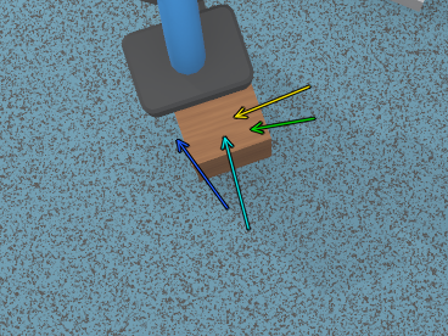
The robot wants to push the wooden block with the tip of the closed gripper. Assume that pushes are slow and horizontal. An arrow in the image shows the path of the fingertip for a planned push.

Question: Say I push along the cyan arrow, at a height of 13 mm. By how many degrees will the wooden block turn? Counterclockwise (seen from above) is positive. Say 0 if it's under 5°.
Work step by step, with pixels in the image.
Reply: The push goes from (248, 228) to (224, 137).
In the image, it goes mostly up.
The center of mass is at (222, 126). Projected to the push's height, it's at (223, 130).
The push's line passes through the center of mass.
Pushing up, through the center of mass, slides it with almost no turn.
Answer: 0
